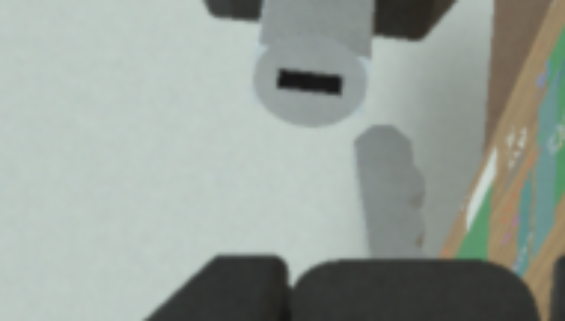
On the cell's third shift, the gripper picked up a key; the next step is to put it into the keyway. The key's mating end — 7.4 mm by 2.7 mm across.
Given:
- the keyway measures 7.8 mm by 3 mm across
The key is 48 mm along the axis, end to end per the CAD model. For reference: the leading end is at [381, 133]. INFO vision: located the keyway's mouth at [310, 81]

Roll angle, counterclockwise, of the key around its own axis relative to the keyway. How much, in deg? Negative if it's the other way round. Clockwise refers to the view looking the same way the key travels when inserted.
1.5

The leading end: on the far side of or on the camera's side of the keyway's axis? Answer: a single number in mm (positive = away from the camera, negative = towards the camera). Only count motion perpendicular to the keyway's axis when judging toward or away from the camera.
5.0

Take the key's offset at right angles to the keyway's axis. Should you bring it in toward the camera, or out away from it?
In toward the camera

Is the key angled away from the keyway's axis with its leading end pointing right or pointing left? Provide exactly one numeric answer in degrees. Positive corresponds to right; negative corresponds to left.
-7.5

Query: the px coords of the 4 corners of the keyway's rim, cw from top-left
[278, 67], [344, 75], [341, 96], [276, 88]

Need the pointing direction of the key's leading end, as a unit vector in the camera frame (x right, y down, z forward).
[-0.14, -0.62, 0.77]

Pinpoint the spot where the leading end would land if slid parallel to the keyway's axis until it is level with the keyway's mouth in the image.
[381, 121]

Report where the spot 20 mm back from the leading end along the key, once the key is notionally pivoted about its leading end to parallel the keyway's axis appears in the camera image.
[377, 249]
